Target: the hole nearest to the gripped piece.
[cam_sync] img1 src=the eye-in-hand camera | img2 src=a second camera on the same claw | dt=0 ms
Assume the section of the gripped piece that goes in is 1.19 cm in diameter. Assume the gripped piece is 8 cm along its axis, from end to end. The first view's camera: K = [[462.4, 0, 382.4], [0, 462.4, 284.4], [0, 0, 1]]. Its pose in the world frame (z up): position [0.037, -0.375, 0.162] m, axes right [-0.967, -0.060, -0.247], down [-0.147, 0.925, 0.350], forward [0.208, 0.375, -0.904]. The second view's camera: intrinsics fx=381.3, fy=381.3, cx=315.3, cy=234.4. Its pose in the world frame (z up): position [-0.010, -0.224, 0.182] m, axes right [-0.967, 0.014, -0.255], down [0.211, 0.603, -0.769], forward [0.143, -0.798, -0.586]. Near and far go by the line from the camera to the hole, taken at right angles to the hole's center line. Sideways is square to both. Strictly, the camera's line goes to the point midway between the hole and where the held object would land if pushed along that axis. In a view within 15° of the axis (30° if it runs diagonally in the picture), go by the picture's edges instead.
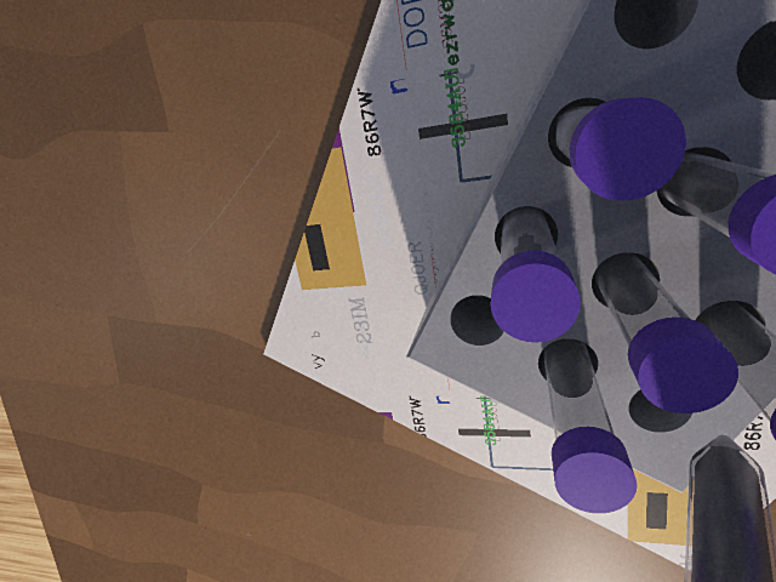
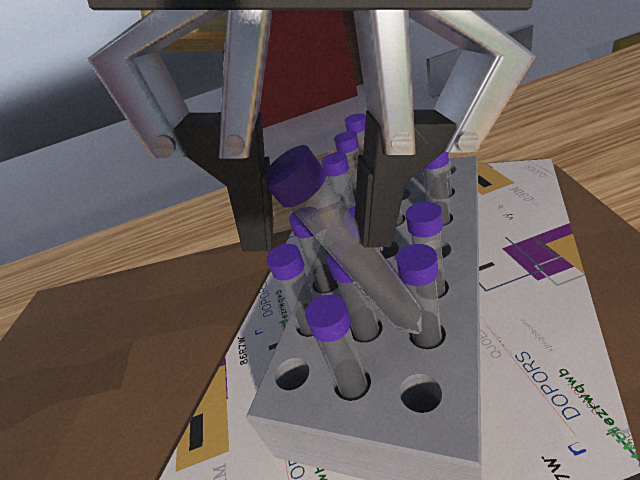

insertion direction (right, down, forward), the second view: [0.25, 0.77, 0.59]
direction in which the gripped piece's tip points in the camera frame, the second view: [0.55, 0.64, 0.54]
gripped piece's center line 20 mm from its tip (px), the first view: x=727, y=505
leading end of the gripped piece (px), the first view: x=724, y=441
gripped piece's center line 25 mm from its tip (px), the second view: x=386, y=291

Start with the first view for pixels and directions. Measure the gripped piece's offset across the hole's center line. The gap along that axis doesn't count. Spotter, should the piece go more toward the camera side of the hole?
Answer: No

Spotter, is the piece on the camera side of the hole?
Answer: Yes
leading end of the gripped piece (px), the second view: x=417, y=330
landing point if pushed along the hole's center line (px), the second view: x=423, y=368
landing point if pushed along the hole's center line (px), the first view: x=685, y=380
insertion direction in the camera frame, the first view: [0.25, -0.35, 0.90]
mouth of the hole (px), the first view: x=660, y=408

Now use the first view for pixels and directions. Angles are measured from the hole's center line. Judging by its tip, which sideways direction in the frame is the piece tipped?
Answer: Right
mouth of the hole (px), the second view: x=420, y=392
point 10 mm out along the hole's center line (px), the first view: x=672, y=432

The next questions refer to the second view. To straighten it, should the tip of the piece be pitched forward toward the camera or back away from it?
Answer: The tip should be pitched forward toward the camera.

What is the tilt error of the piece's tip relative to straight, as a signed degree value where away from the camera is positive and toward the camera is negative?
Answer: +4°

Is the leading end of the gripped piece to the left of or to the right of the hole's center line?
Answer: right

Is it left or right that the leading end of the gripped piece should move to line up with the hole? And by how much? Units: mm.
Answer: 2.6 mm left
